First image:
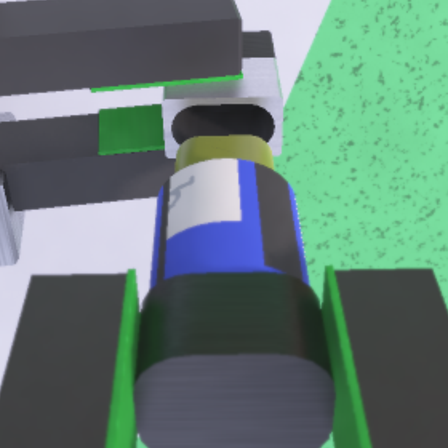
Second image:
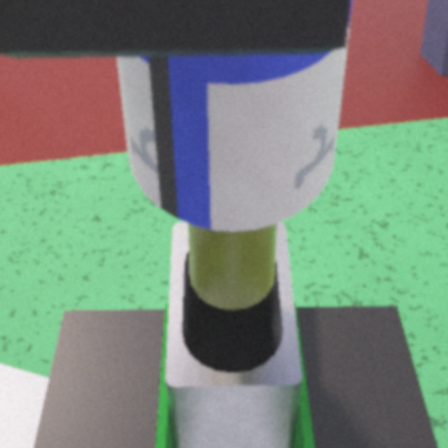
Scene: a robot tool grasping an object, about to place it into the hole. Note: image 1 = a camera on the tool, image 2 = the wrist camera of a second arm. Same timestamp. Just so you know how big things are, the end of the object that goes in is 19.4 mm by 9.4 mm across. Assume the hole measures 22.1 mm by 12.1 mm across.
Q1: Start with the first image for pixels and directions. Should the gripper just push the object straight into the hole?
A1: Yes. It's lined up and straight, so slide it straight in.

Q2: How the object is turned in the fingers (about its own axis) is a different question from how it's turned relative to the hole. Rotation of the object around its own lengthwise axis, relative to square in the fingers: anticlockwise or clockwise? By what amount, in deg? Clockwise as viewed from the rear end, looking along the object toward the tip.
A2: 0°
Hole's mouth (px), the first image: [222, 128]
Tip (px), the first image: [223, 153]
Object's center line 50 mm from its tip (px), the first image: [232, 360]
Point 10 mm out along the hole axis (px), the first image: [224, 156]
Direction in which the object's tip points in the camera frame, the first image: [0.01, -0.52, 0.85]
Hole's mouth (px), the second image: [231, 295]
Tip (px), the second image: [231, 245]
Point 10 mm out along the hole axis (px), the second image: [231, 240]
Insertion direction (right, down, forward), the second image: [0.01, 0.78, 0.63]
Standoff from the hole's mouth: 9.2 mm
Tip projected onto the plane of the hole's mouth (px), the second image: [231, 295]
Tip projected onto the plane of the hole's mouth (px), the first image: [222, 128]

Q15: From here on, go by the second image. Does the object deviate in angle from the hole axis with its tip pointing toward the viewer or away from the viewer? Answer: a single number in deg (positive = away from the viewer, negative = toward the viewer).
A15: 0
